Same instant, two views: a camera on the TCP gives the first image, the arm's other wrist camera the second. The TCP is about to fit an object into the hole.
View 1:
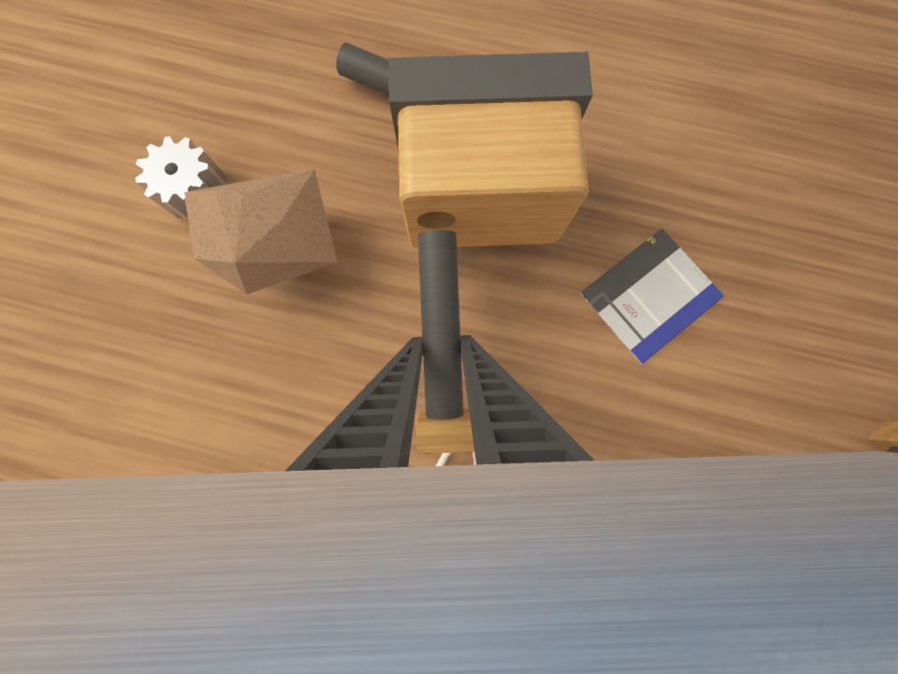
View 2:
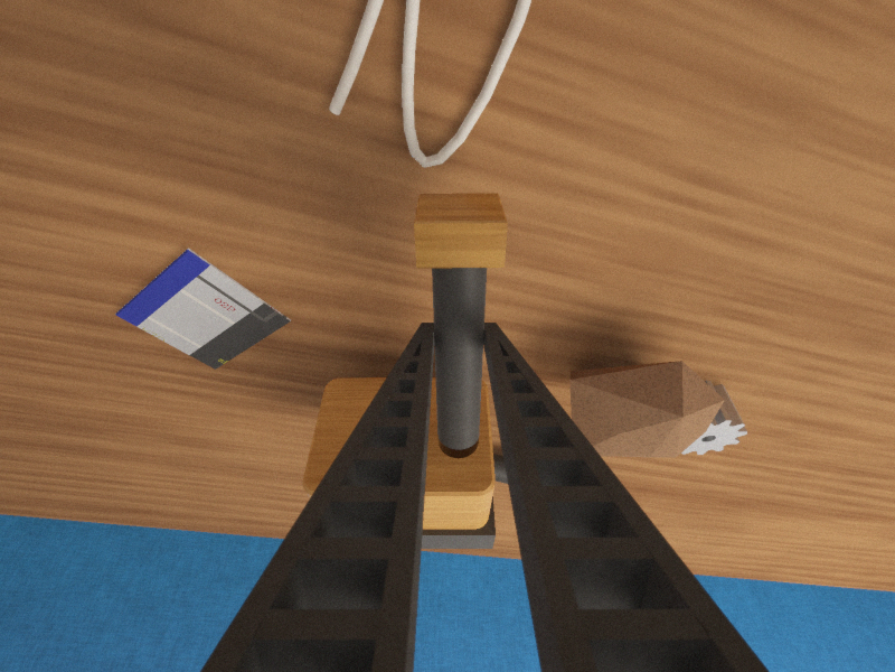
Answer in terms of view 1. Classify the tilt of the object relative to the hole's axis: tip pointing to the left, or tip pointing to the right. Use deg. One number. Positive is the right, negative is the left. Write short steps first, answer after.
Tip at (436, 234)
50 mm back along its center line: (442, 356)
If it were straight, that would be at (441, 355)
The difference has a component of 1.1 px to the right
At about 2.49 px/mm, that's 1.1 / 2.49 = 0.4 mm
Its rear end leans asin(0.4 / 50) = 0° that way
Answer: 0
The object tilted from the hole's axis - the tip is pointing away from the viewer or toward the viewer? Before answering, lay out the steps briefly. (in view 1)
If it were straight, the object would be seen about 67° from end-on
It's seen about 79° from end-on
Its rear end leans 79 - 67 = 12° away from the viewer, so its tip points toward the viewer
Answer: toward
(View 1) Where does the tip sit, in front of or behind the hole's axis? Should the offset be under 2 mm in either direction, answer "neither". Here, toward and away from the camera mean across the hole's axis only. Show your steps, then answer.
View 1: tip at (436, 234), hole at (436, 220)
View 2: tip at (458, 433), hole at (458, 439)
Let g be the gap along the axis, d the offset away from view 1's camera, and s the offset to the right in view 1
s ≈ 0.0 mm
In view 1 it looks 5.4 mm out along the axis: 0.91 g + 0.42 d = 5.4
In view 2 it looks 2.2 mm out along the axis: 0.48 g + 0.87 d - 0.03 s = 2.2
Solving: g = 6.4 mm, d = -1.0 mm
Answer: neither
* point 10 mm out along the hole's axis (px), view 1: (437, 243)
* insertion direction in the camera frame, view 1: [-0.04, -0.98, 0.17]
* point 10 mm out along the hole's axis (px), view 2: (458, 425)
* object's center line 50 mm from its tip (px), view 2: (459, 323)
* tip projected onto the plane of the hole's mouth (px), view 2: (458, 441)
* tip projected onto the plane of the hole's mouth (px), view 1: (436, 219)
